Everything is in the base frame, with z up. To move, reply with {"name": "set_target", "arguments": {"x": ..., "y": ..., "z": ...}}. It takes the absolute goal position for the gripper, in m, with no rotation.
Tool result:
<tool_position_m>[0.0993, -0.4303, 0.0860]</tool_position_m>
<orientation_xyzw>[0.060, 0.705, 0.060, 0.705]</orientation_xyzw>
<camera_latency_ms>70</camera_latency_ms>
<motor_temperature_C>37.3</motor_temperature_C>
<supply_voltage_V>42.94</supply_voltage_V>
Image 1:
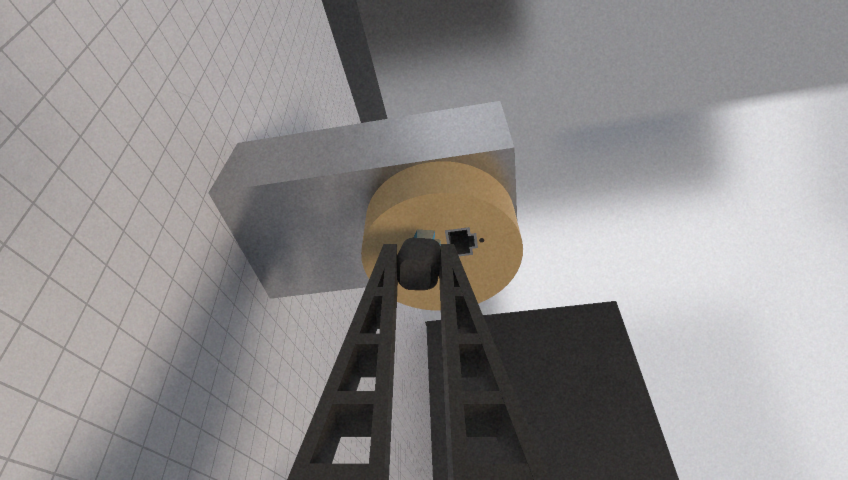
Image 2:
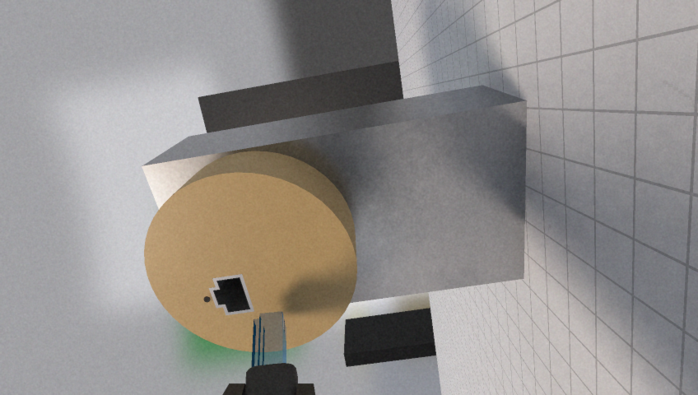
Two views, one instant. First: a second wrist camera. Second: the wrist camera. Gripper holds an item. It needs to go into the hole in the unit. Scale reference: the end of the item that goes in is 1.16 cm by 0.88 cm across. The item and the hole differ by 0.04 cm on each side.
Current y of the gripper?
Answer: -0.4303
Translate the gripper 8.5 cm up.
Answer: {"name": "set_target", "arguments": {"x": 0.0993, "y": -0.4303, "z": 0.1710}}
